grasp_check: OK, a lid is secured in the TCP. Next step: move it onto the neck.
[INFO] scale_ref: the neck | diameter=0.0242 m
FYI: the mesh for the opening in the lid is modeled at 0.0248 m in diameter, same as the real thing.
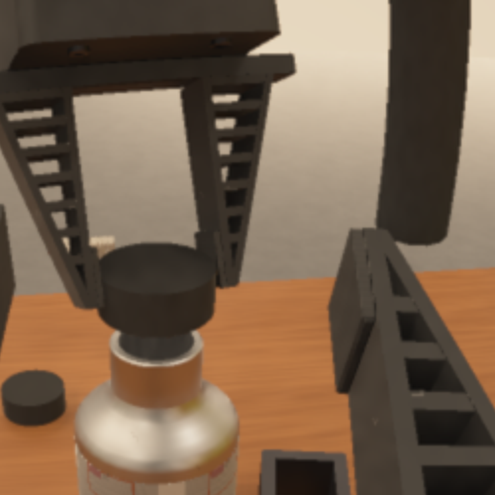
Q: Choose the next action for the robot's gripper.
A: It's lined up and straight, so guide it straight on.
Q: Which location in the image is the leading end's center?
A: [156, 308]
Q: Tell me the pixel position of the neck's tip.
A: [156, 339]
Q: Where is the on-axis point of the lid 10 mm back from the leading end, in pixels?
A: [156, 273]
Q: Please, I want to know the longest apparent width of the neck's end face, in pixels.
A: 90 px
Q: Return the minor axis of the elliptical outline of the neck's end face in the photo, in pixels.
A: 46 px
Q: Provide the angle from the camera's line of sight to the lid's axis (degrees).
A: 62 deg
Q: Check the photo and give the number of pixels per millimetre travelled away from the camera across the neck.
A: 2.0
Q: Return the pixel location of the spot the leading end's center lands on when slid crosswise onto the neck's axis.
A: [156, 308]
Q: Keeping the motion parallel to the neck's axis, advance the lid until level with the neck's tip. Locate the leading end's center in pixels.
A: [156, 339]
